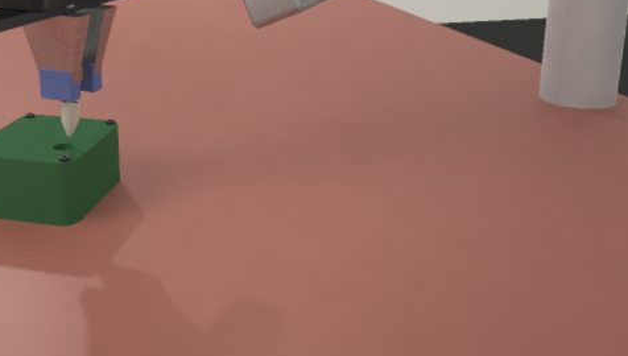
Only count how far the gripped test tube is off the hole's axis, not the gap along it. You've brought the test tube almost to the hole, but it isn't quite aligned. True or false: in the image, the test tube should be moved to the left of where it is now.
True
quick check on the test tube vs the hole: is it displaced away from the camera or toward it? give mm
away from the camera, 5.0 mm
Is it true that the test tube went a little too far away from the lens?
Yes
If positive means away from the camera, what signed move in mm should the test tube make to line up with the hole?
-5.0 mm
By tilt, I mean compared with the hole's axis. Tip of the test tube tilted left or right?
Left
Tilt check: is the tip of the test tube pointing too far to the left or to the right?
left
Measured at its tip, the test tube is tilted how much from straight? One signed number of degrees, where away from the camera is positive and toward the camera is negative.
-7°
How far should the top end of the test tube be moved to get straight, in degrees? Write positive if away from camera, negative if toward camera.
-7°
